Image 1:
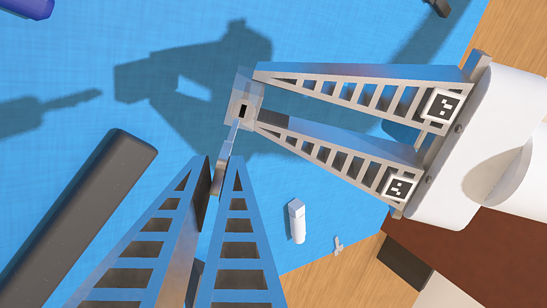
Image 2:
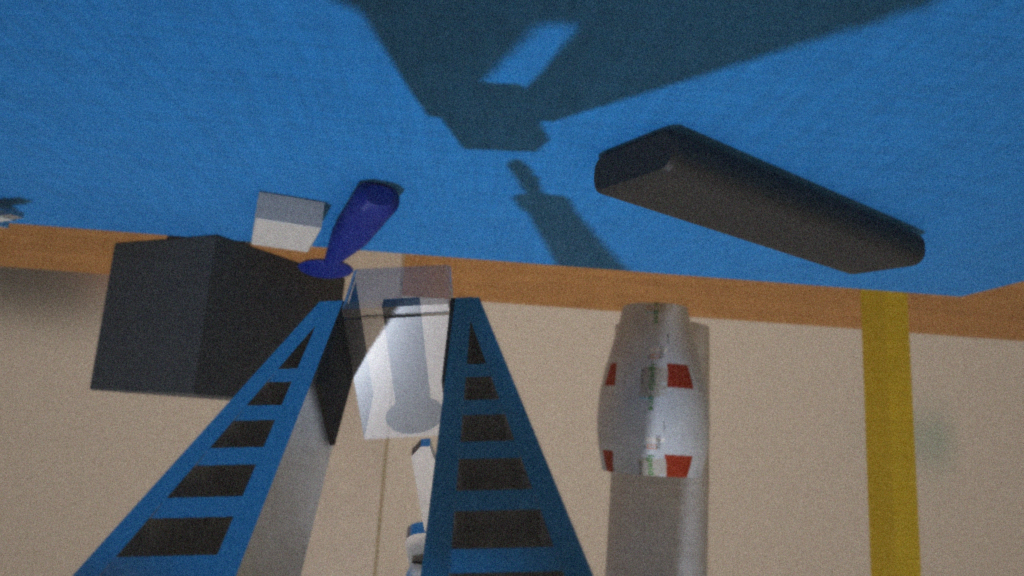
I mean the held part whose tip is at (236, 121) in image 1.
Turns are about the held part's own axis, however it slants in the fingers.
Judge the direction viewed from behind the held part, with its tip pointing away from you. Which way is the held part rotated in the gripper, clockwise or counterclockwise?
Clockwise
